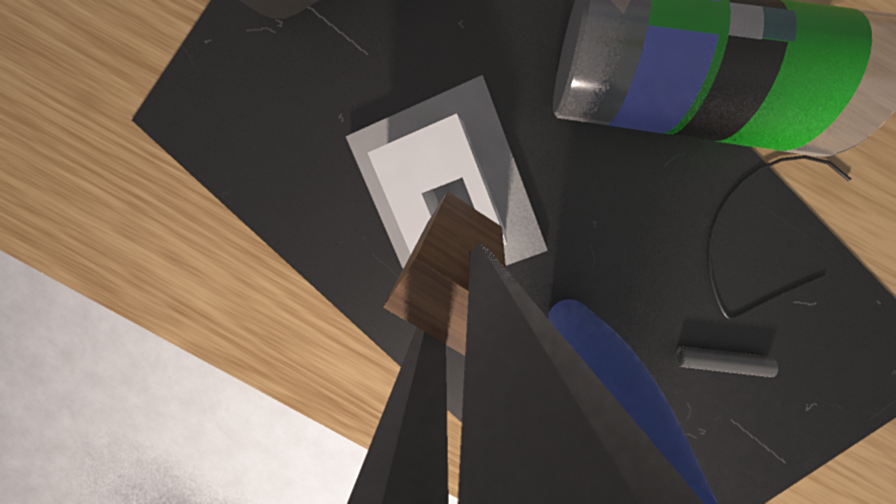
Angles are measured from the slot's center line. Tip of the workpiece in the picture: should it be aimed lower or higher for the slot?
lower
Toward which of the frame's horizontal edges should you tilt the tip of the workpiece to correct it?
Toward the bottom edge
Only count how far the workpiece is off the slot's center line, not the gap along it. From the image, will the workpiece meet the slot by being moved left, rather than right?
Yes
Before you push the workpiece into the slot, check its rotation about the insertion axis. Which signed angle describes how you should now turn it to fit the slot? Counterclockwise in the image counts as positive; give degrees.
-34°
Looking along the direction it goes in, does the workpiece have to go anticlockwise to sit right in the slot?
No
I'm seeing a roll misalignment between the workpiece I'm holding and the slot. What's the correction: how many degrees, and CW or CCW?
34° CW
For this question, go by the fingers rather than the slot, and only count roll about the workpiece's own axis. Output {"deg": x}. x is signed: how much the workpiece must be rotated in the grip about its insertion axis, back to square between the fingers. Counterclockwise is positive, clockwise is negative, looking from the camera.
{"deg": -5}
